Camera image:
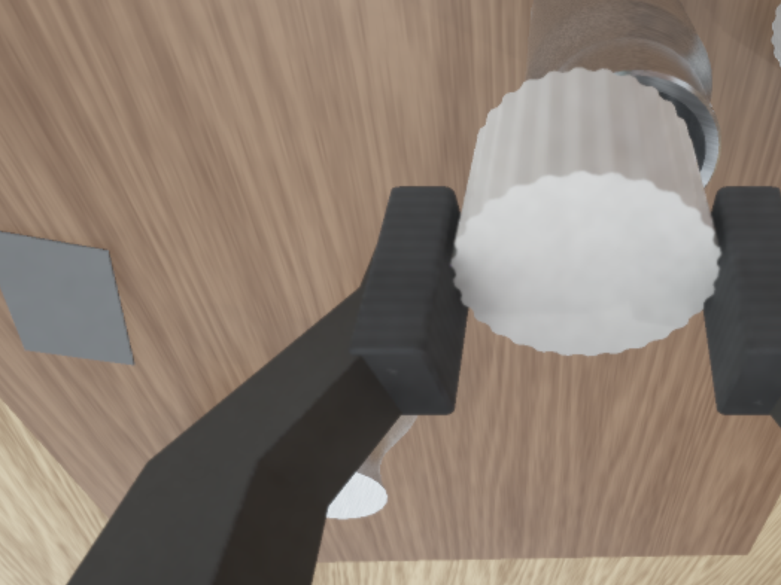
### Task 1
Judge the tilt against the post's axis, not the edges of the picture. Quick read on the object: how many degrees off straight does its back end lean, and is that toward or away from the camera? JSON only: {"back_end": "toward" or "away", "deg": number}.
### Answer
{"back_end": "away", "deg": 4}

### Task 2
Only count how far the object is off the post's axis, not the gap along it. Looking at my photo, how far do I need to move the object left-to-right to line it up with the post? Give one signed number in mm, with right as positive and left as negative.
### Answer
+9.1 mm

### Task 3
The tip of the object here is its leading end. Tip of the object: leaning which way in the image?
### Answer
Right

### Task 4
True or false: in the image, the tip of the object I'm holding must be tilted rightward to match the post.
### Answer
False

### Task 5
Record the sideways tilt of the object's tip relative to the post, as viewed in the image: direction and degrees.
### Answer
Right, 2°
